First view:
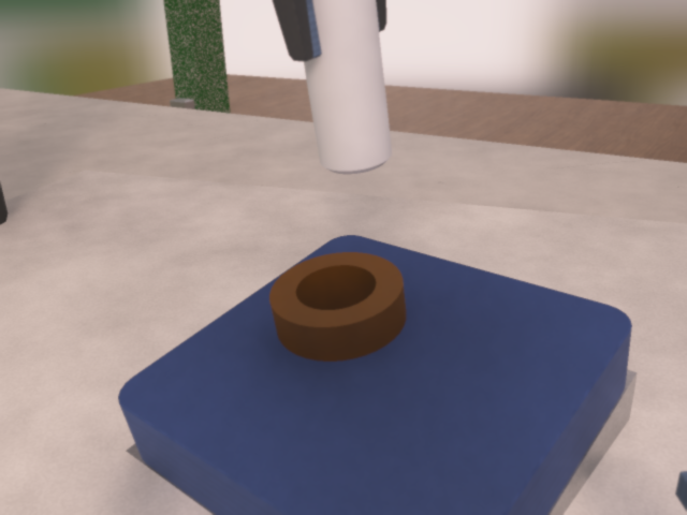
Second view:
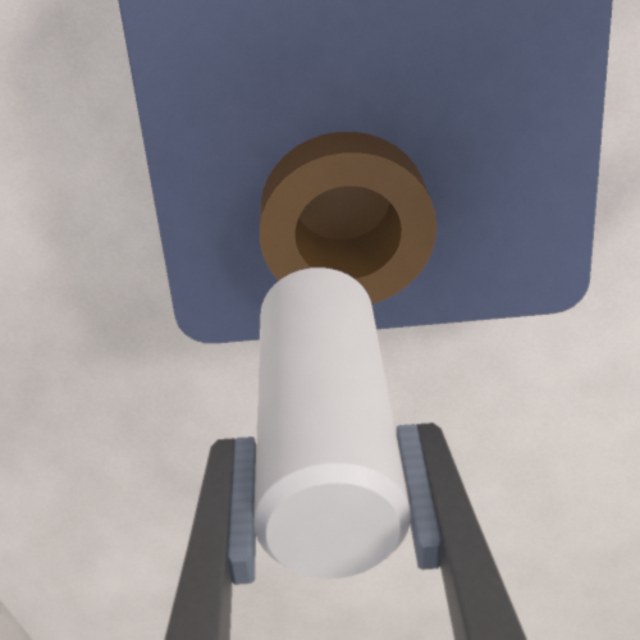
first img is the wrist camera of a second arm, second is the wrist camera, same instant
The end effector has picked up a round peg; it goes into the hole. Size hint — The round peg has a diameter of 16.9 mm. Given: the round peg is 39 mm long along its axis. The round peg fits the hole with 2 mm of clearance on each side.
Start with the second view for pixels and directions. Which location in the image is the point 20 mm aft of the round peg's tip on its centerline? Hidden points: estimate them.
(323, 402)
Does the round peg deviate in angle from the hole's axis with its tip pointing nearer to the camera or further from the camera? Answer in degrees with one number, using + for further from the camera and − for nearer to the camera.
0
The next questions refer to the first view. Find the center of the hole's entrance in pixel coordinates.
(335, 286)
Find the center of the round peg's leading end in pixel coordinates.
(356, 161)
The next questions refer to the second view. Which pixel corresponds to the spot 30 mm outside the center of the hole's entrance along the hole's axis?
(364, 328)
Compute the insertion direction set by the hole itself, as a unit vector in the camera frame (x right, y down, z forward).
[-0.04, -0.40, 0.92]
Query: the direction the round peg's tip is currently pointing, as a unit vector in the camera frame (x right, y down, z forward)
[-0.04, -0.40, 0.91]
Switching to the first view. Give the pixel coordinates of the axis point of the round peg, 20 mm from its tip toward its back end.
(345, 76)
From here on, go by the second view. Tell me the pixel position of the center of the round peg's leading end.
(316, 310)
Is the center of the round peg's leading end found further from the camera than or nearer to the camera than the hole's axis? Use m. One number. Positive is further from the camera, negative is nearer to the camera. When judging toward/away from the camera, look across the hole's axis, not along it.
-0.006
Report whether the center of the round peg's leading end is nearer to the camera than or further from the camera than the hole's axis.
Nearer
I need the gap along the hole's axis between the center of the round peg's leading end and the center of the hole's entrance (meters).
0.033
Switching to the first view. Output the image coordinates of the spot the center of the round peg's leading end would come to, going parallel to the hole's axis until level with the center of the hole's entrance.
(371, 278)
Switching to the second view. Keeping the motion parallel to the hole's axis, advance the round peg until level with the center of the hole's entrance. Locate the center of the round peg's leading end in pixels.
(308, 209)
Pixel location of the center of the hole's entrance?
(348, 233)
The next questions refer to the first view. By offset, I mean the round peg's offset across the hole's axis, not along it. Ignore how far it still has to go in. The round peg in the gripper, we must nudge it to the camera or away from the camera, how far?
To the camera, 1 mm.
